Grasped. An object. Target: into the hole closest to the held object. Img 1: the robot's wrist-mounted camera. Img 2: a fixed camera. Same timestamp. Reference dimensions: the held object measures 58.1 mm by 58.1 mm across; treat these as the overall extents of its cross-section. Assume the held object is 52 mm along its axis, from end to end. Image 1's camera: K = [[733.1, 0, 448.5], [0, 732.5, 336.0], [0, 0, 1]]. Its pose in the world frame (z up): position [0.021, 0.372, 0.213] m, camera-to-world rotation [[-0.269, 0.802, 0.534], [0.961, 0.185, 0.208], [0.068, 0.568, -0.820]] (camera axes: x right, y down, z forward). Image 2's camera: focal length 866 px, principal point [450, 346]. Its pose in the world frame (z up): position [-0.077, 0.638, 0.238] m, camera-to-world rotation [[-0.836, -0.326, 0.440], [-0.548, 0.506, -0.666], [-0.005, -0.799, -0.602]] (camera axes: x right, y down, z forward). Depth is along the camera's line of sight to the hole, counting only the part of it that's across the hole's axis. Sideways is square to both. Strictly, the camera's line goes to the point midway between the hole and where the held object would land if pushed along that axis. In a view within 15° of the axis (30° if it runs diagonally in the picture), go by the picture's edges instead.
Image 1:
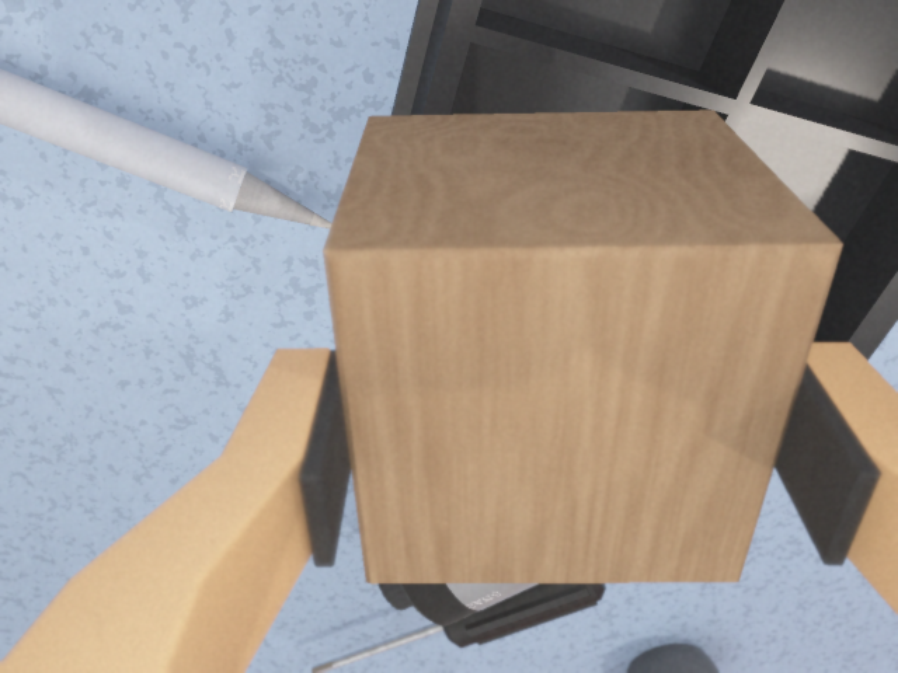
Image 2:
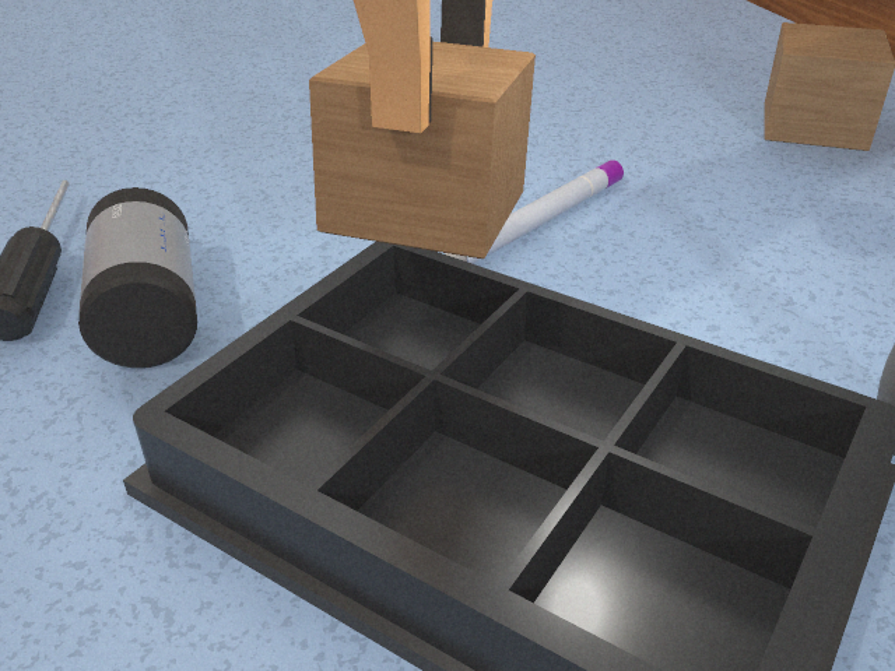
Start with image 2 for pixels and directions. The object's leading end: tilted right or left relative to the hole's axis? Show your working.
Leading end at [425, 212]
30 mm back along its center line: [427, 129]
If it were straight, that would be at [423, 132]
The difference has a component of 4.1 px right
At about 2.99 px/mm, that's 4.1 / 2.99 = 1.4 mm
Its back end leans asin(1.4 / 30) = 3° that way, so its leading end points left
So: Left

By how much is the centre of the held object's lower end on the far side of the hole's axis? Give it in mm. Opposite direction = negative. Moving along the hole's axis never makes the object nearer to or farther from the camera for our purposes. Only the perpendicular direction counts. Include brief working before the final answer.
Image 2: leading end at [425, 212], hole at [410, 301]
Image 1: leading end at [532, 263], hole at [555, 205]
Let g be the gap along the axis, d the offset away from image 2's camera, and s the offset to the right in image 2
s ≈ 6.6 mm
In image 2 it looks 31.4 mm out along the axis: 0.83 g + 0.56 d - 0.01 s = 31.4
In image 1 it looks -8.3 mm across the axis (right is positive): -0.99 d + 0.1 s = -8.3
Solving: g = 31.8 mm, d = 9.1 mm
So: +9.1

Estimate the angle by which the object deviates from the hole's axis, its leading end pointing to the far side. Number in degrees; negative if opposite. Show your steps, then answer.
If it were straight, the object would be seen about 62° from end-on
It's seen about 66° from end-on
Its back end leans 66 - 62 = 4° to the far side, so its leading end points to the near side
So: -4

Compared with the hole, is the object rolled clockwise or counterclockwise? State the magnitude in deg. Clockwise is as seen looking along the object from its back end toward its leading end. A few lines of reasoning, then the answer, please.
Across its leading end, its midline runs from [351, 200] to [502, 224]
Matched to the hole, that would run from [363, 193] to [493, 233]
So it's rolled about 17° counterclockwise
So: 17 deg counterclockwise
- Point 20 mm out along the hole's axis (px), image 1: [573, 246]
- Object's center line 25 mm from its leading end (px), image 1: [545, 335]
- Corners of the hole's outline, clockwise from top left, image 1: [470, 42], [728, 114], [621, 332], [401, 287]
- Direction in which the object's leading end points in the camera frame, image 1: [0.01, -0.55, 0.83]
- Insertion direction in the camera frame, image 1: [-0.07, -0.57, 0.82]
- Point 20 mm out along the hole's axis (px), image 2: [408, 254]
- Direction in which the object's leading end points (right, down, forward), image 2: [-0.04, 0.84, 0.54]
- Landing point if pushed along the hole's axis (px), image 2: [427, 287]
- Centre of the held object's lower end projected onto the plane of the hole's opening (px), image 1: [509, 194]

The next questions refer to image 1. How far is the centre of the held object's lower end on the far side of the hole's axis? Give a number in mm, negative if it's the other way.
-7.0

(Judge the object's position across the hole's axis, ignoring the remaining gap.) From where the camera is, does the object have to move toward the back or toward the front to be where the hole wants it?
back

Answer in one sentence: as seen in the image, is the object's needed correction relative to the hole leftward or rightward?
Its needed correction is rightward.

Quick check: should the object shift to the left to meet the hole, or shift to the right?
It should shift to the right.

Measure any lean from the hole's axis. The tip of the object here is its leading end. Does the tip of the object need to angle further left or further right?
Further left

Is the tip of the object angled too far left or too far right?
Too far right
